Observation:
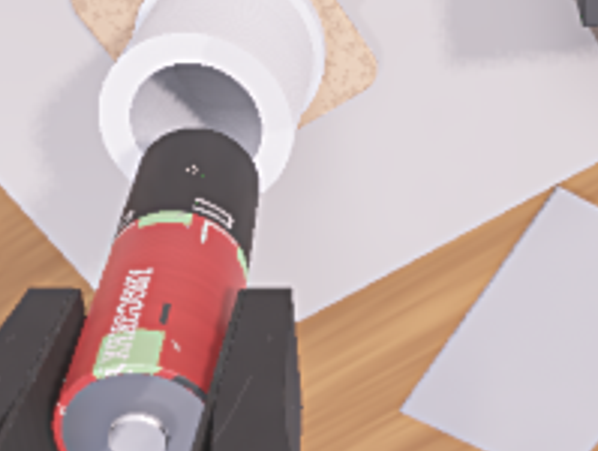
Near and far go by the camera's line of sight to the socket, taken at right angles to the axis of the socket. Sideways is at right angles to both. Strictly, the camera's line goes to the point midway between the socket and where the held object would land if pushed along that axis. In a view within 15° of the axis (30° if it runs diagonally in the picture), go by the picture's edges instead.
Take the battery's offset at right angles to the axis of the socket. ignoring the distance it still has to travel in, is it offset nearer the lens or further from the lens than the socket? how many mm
further from the lens, 4 mm
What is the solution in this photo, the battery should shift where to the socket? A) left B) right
A
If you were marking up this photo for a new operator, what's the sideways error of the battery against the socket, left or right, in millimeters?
Right, 4 mm
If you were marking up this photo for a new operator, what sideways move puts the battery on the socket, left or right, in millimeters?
Left, 4 mm
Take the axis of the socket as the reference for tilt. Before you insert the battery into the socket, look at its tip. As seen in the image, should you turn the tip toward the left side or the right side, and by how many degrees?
The right side, 4 degrees
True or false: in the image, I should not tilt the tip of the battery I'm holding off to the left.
True
